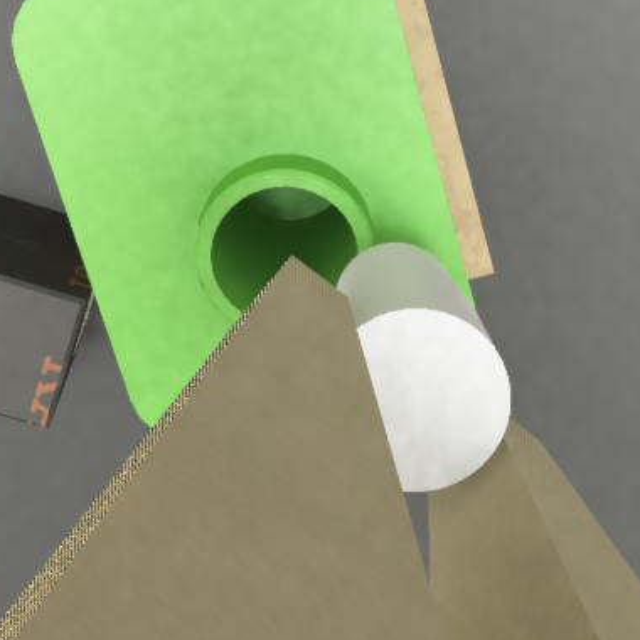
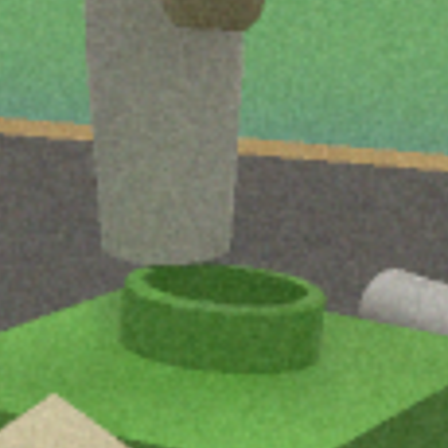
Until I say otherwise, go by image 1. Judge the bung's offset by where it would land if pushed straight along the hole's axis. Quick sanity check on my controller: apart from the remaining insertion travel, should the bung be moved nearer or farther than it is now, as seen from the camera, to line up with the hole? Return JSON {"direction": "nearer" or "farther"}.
{"direction": "nearer"}

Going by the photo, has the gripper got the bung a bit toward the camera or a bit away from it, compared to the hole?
A bit away from the camera, 5.0 mm.

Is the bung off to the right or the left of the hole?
It's off to the right.

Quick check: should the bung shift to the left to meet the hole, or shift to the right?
It should shift to the left.

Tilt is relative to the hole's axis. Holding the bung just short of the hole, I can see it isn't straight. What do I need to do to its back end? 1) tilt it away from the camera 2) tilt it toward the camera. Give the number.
1

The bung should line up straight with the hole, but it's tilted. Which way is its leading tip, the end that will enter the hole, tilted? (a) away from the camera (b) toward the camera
a

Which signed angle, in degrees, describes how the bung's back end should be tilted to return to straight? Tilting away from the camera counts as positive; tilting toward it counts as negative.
+8°
